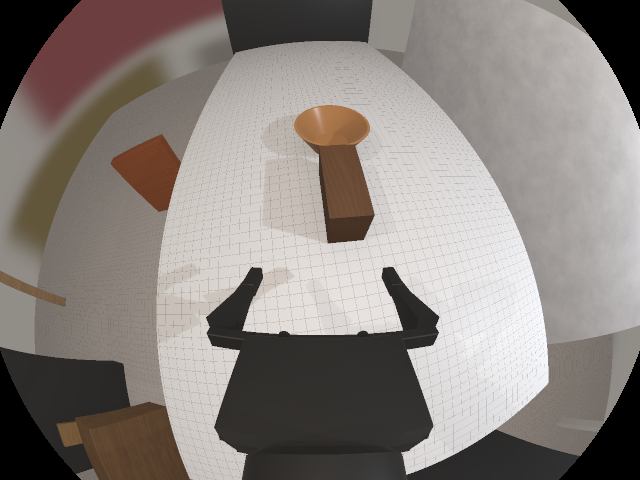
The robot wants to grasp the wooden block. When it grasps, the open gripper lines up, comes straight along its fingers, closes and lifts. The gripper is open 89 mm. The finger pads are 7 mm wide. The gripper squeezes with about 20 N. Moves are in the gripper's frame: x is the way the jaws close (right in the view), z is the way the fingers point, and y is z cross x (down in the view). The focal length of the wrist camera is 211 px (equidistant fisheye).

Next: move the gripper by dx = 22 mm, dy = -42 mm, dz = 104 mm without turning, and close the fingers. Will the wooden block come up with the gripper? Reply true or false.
true
